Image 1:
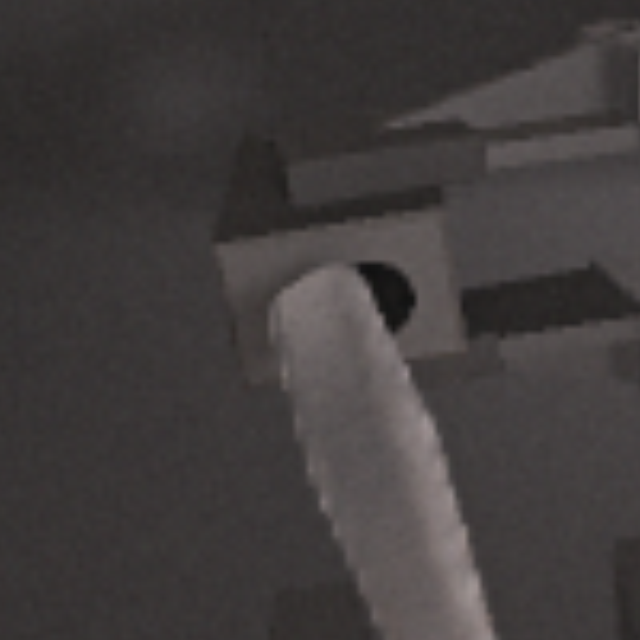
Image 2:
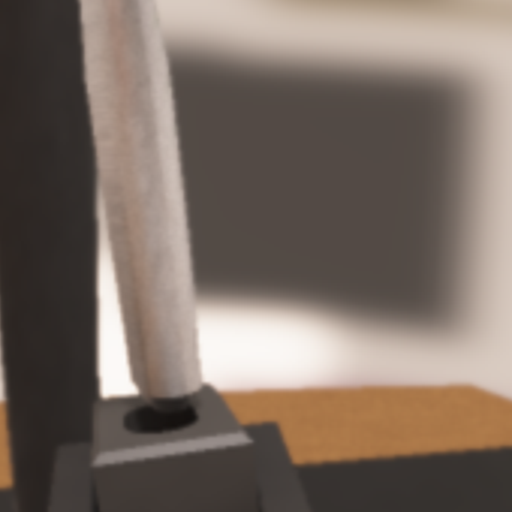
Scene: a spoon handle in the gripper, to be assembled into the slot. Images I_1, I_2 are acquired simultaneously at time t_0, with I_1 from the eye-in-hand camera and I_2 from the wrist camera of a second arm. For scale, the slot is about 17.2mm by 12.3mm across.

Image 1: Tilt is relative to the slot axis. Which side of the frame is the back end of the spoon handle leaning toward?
Right
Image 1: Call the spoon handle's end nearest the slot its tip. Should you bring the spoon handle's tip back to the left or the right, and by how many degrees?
The right, 8°
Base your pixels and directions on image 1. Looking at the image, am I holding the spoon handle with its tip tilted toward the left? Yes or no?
Yes
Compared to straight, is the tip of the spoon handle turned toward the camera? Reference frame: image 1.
No
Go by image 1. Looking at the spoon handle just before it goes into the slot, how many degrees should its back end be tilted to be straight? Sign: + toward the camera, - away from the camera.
-2°
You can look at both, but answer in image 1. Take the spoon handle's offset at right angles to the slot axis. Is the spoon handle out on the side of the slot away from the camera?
No
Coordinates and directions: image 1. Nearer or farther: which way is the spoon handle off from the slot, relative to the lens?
Nearer
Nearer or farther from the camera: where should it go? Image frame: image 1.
farther
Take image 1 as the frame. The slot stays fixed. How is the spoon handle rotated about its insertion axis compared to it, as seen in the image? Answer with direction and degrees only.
counterclockwise 21 degrees
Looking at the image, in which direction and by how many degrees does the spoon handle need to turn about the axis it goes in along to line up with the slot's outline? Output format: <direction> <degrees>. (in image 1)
clockwise 21
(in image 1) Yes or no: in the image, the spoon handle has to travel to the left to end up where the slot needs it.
No
